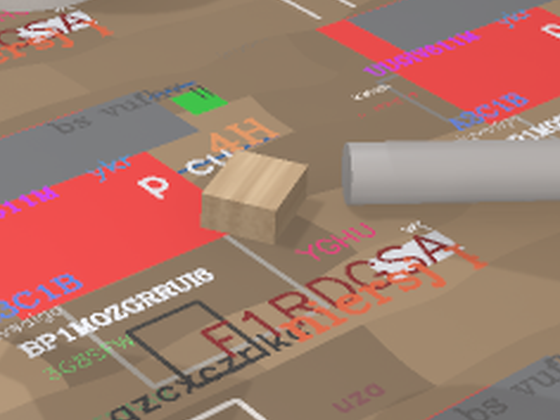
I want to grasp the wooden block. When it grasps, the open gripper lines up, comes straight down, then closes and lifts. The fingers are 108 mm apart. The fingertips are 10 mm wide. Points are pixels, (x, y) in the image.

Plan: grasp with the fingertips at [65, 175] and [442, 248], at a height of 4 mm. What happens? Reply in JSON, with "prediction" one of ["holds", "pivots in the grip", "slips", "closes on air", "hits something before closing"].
{"prediction": "holds"}
